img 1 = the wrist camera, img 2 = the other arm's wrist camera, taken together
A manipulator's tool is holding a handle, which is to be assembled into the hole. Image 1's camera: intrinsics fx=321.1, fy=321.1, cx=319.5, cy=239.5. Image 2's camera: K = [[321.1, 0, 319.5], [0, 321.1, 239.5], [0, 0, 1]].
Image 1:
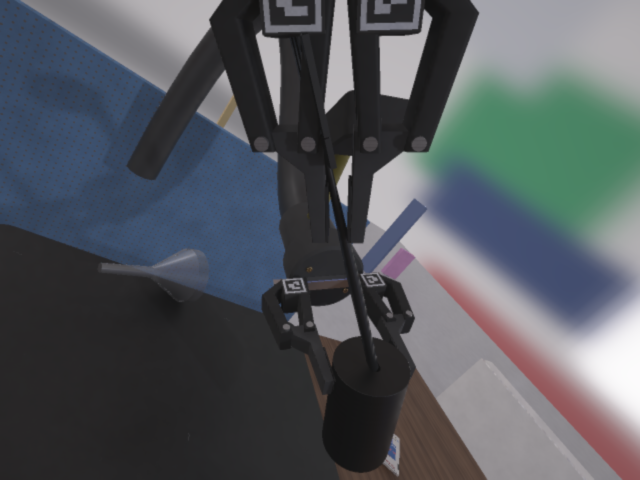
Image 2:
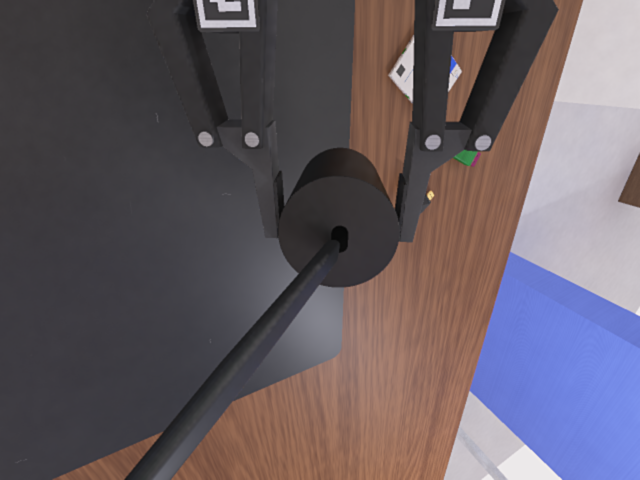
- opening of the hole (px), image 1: (373, 364)
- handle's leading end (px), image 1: (373, 367)
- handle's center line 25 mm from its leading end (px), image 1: (366, 339)
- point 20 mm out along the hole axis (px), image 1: (379, 337)
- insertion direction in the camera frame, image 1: [-0.09, 0.90, 0.43]
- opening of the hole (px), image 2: (339, 239)
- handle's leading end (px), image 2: (335, 247)
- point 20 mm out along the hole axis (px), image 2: (339, 265)
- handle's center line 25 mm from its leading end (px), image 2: (306, 283)
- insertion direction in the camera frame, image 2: [0.06, -0.41, 0.91]
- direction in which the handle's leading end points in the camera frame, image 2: [0.40, -0.43, 0.81]
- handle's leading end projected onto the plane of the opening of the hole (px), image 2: (335, 246)
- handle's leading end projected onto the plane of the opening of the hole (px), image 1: (373, 368)
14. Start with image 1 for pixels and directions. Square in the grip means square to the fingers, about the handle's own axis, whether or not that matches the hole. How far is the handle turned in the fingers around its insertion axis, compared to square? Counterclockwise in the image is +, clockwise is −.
18°
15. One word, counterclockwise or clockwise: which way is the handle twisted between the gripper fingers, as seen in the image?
counterclockwise
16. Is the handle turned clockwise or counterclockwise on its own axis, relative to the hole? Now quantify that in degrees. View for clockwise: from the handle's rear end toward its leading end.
1° clockwise
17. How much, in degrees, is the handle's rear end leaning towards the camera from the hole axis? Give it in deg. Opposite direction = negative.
+15
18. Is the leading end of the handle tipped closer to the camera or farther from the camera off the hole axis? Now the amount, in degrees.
15° farther
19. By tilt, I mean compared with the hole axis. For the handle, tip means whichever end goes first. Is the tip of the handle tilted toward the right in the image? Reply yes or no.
yes
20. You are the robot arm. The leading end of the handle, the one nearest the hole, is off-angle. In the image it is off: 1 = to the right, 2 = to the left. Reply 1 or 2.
1
